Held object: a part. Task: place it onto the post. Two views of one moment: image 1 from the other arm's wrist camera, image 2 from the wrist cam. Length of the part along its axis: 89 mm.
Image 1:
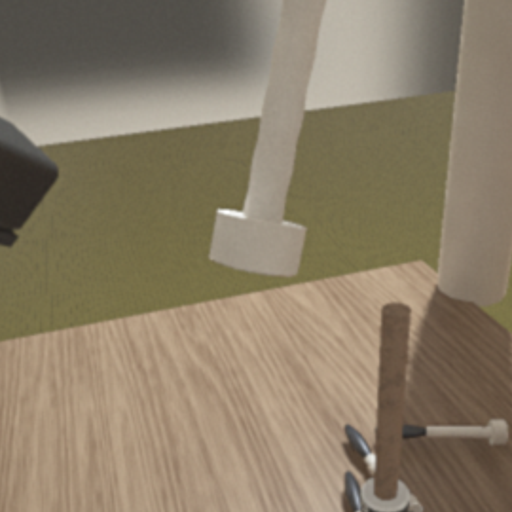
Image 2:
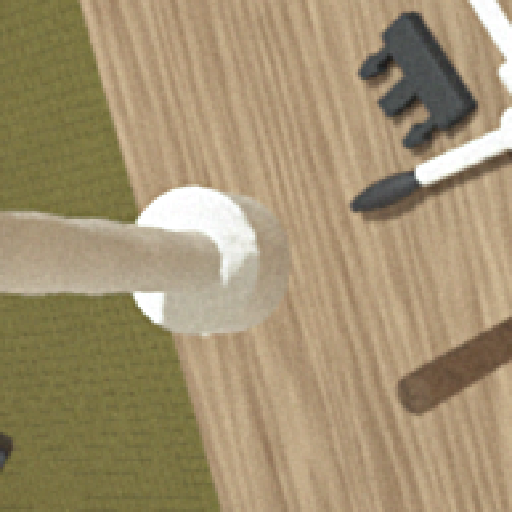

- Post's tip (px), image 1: (396, 309)
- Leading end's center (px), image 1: (253, 266)
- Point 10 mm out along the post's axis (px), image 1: (399, 258)
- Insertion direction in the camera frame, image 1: [0.06, 0.84, 0.54]
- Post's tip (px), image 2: (414, 394)
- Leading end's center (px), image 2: (228, 263)
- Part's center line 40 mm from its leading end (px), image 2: (23, 253)
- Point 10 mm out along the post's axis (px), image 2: (363, 424)
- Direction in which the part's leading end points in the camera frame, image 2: [0.27, 0.00, 0.96]
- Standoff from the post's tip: 4 mm
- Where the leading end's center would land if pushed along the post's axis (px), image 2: (249, 255)
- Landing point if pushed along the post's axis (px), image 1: (254, 284)

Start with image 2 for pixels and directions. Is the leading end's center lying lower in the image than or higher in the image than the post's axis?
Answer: Higher

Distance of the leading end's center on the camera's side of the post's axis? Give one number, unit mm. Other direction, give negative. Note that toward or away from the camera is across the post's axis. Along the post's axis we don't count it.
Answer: -15

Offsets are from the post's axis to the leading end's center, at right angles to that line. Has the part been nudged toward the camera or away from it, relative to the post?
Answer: Away from it

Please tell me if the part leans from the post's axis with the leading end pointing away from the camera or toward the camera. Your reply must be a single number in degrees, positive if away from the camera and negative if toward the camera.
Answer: +22

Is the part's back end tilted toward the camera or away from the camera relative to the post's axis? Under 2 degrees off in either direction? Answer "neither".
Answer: Toward

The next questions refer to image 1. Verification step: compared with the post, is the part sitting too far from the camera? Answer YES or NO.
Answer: YES

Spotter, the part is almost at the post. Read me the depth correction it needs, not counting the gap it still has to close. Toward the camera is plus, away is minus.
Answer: +11 mm
